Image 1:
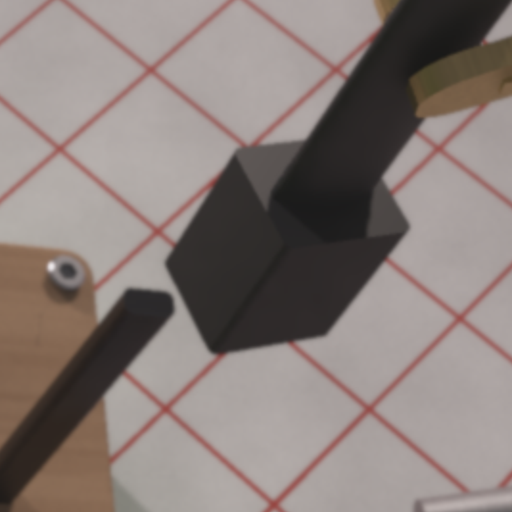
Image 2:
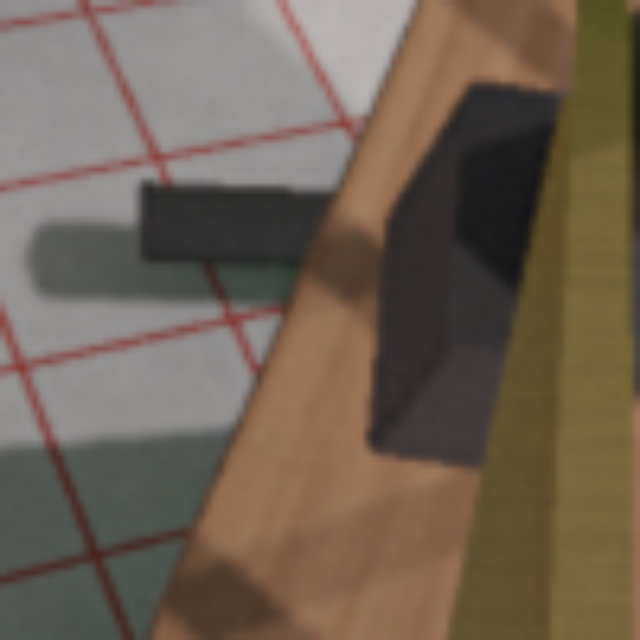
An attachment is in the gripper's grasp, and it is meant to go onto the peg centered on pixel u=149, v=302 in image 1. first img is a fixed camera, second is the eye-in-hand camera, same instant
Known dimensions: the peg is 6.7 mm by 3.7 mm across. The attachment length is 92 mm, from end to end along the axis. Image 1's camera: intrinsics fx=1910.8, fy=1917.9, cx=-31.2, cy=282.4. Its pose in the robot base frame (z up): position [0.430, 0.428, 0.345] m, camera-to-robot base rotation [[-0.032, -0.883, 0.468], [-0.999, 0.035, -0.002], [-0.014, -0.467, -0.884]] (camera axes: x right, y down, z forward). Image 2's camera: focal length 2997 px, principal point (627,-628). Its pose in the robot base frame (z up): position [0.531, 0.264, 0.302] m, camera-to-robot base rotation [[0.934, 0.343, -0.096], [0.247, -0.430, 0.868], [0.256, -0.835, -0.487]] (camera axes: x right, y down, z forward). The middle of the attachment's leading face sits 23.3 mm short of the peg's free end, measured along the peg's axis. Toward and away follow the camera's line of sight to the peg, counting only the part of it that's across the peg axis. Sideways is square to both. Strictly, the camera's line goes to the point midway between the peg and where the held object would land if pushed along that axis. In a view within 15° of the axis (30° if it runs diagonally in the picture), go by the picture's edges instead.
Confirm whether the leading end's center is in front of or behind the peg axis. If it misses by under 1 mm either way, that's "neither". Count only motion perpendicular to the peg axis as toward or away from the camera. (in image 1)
In front
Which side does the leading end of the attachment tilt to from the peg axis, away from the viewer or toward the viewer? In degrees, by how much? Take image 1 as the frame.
Toward, 7 deg
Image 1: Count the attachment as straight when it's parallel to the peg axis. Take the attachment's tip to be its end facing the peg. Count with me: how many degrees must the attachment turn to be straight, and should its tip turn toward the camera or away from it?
7 degrees, away from the camera.
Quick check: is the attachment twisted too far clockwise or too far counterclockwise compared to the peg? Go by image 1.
counterclockwise
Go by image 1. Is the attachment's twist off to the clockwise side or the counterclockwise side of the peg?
counterclockwise
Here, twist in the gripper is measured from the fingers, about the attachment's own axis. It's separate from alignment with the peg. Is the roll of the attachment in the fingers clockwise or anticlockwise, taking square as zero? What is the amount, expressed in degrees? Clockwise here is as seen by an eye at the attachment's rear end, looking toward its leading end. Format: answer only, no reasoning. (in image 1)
Clockwise, 1 deg
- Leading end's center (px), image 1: (245,299)
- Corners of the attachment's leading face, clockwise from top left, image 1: (160,260), (278,243), (329,337), (209,358)
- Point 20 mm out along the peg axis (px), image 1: (215,222)
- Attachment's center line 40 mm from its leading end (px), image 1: (419,52)
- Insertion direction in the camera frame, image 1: [-0.29, 0.46, 0.84]
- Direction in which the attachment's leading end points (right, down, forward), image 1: [-0.30, 0.58, 0.76]
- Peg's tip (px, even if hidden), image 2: (590,537)
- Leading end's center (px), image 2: (475,341)
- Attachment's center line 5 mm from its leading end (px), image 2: (497,312)
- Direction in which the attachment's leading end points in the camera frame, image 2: [-0.30, 0.59, 0.75]
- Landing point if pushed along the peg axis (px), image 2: (429,486)
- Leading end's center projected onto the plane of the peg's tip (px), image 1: (164,387)
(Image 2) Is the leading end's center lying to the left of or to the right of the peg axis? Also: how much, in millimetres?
Left, 11 mm
